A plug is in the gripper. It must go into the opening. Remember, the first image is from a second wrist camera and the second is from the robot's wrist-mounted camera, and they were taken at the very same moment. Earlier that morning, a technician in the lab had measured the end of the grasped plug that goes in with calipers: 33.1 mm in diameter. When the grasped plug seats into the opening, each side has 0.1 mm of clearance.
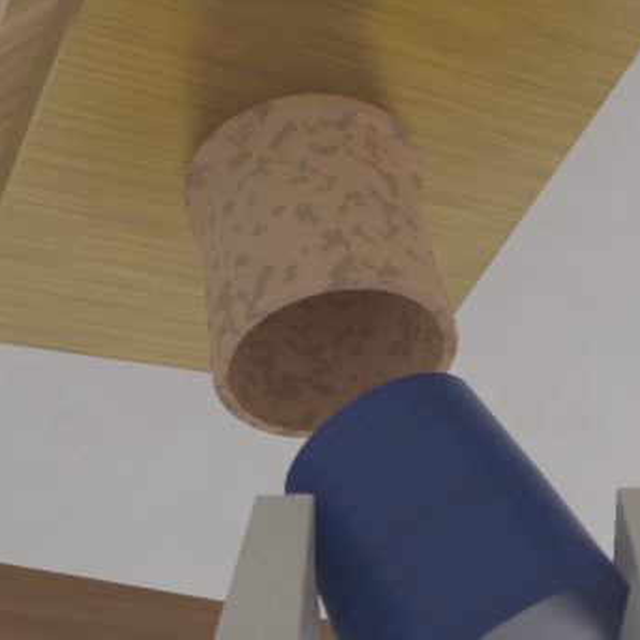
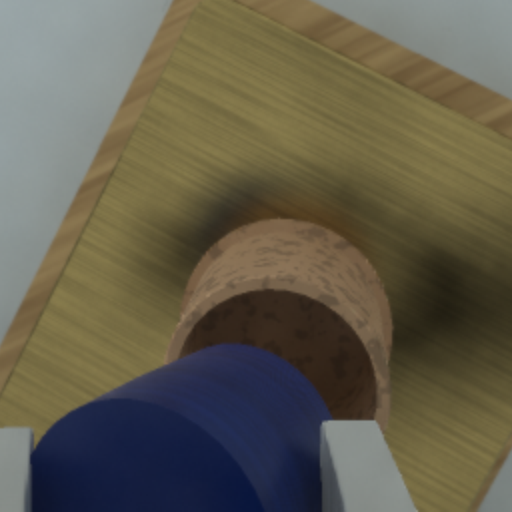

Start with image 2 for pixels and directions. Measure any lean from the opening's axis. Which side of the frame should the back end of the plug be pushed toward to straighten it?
Right

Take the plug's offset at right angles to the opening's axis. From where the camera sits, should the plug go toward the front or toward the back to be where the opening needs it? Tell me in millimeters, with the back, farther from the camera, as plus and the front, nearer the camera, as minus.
-3.0 mm

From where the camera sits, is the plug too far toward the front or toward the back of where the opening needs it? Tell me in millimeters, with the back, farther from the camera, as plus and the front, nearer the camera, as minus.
+3.0 mm

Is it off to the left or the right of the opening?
left
